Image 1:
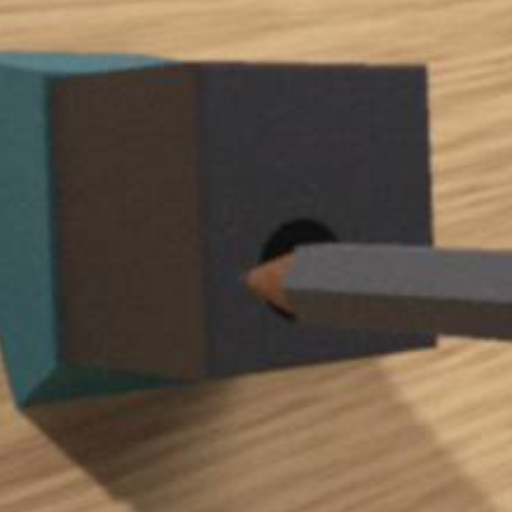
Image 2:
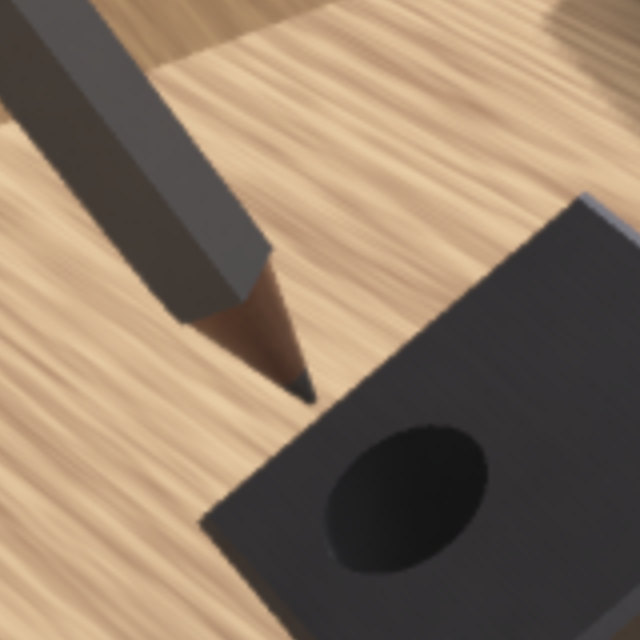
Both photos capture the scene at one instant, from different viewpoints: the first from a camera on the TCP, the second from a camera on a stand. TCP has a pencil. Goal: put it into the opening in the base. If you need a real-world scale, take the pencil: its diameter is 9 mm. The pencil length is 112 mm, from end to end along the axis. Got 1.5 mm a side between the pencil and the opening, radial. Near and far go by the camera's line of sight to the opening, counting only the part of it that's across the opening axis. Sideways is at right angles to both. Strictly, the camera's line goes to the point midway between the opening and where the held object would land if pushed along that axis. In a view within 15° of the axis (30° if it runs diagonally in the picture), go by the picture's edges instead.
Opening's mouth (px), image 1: (303, 270)
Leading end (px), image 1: (241, 279)
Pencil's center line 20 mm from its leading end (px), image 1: (354, 285)
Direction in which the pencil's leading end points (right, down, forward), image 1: [-0.71, 0.01, 0.71]
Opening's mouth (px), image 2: (404, 498)
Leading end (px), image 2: (311, 400)
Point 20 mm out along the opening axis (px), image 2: (257, 306)
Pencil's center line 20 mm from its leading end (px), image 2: (164, 208)
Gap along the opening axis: 2.9 mm
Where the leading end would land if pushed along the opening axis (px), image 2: (331, 427)
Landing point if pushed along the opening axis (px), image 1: (226, 278)
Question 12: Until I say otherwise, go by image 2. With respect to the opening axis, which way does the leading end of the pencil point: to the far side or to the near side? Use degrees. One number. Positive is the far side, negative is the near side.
0
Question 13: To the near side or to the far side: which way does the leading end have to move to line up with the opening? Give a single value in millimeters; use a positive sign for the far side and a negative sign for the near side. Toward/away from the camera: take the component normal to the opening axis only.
-10.0
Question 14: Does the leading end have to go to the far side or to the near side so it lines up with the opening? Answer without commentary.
Near side
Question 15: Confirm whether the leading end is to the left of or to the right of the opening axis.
Left
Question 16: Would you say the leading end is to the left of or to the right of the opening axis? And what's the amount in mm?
0.9 mm left
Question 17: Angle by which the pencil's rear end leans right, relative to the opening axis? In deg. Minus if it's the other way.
0
